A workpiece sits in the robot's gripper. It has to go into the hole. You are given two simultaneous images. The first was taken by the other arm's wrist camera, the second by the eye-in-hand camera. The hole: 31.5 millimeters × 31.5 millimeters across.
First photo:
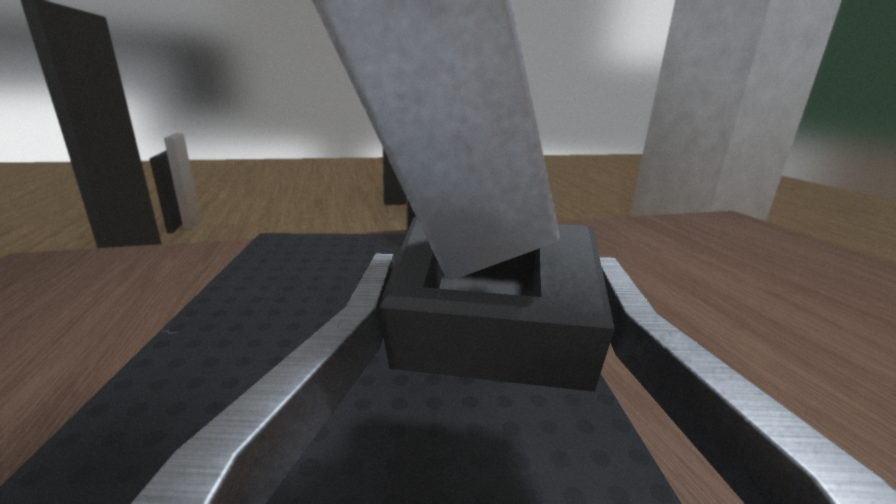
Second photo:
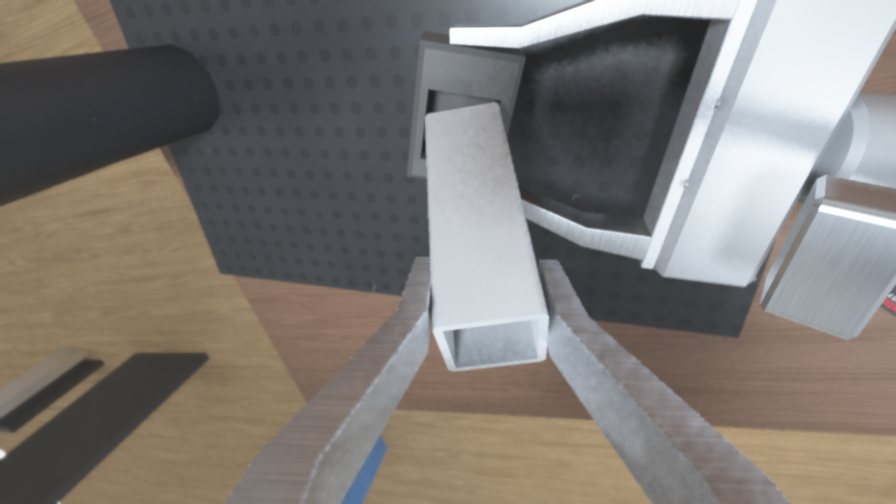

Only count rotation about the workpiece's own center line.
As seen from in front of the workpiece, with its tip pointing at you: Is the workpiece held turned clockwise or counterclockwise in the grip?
Clockwise

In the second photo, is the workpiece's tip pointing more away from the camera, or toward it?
Away
